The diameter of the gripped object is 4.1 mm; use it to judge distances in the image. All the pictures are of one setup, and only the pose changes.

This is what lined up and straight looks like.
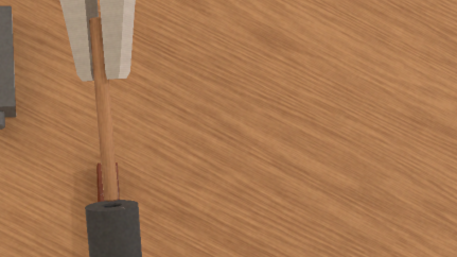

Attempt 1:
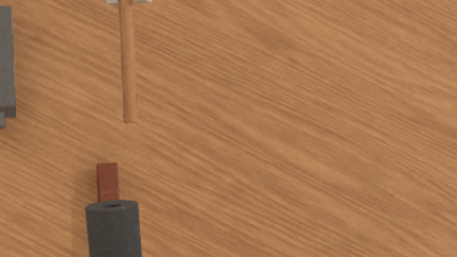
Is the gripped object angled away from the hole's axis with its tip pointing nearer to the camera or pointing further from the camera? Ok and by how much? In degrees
2° further
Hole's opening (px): (111, 205)
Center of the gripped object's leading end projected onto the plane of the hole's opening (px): (135, 197)

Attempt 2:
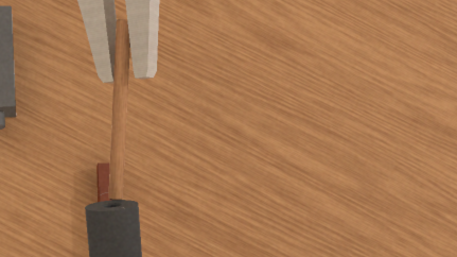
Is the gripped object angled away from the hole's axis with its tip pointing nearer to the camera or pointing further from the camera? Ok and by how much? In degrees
3° further
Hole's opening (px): (111, 205)
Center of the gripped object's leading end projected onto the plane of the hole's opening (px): (115, 202)

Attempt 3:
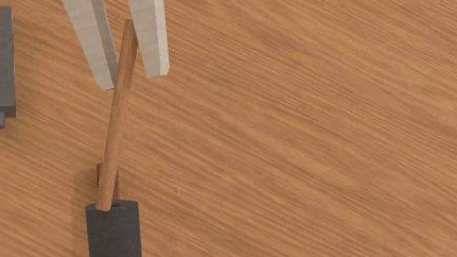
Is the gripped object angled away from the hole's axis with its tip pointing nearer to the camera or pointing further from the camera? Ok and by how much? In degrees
4° further
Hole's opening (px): (111, 205)
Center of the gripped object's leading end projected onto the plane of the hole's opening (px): (102, 211)

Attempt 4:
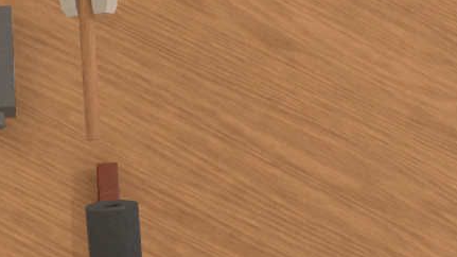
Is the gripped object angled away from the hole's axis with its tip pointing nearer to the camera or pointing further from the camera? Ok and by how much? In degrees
2° further
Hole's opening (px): (111, 205)
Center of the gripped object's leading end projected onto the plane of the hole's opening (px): (98, 205)

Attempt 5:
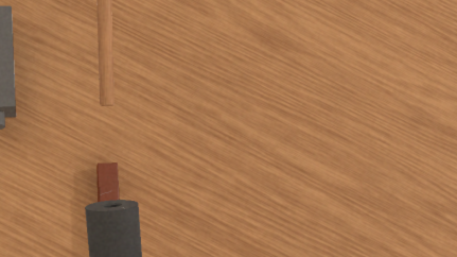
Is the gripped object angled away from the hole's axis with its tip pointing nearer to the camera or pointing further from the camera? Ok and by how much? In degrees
1° further
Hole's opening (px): (111, 205)
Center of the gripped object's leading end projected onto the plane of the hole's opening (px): (114, 202)

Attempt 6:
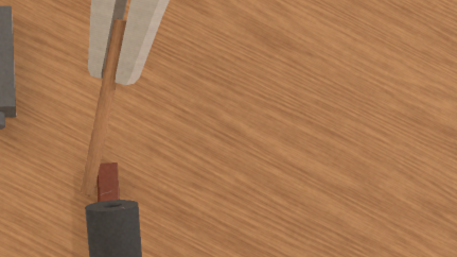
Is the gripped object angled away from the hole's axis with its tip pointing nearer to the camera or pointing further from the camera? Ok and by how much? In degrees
9° further
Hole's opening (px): (111, 205)
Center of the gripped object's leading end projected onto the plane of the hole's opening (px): (87, 203)

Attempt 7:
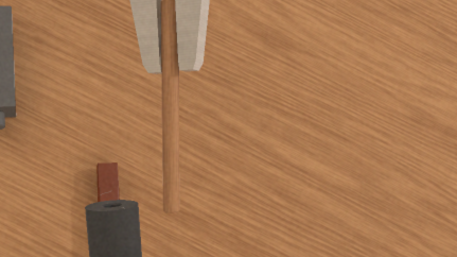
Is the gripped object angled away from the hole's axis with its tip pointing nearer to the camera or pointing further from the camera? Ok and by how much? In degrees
2° nearer
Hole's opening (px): (111, 205)
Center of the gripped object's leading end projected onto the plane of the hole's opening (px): (171, 219)
